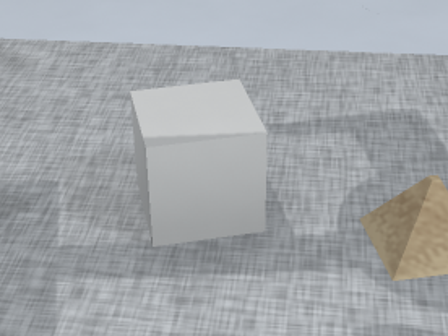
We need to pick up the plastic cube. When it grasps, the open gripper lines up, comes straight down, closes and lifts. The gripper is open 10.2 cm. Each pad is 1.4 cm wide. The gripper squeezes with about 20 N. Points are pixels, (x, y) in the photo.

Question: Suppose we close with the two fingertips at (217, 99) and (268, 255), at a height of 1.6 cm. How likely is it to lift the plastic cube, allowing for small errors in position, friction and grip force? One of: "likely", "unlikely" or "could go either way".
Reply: likely
